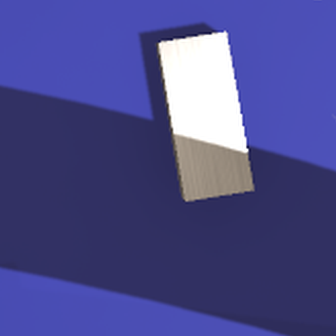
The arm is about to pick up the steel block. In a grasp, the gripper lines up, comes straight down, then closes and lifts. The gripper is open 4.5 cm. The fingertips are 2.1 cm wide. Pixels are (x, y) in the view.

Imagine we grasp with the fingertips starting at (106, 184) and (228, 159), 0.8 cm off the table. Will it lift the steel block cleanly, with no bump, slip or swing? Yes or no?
No
